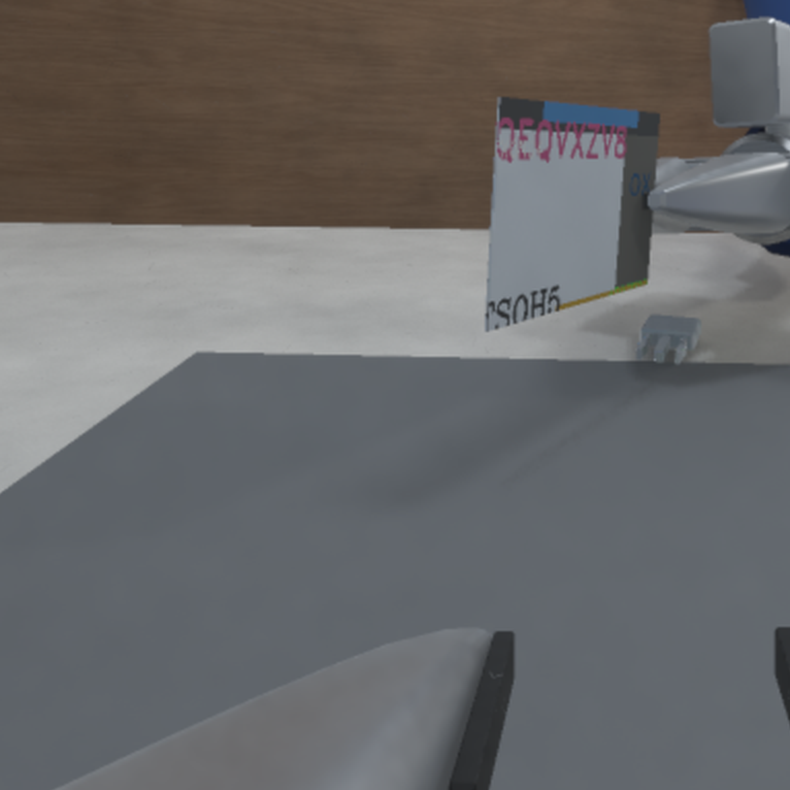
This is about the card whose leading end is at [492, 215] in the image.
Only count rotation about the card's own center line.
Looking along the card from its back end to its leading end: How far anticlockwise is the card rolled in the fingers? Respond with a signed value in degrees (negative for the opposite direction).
+8
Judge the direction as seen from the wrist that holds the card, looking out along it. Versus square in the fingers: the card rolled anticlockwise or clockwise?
Anticlockwise
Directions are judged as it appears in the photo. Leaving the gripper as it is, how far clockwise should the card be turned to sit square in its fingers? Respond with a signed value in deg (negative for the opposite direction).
-8
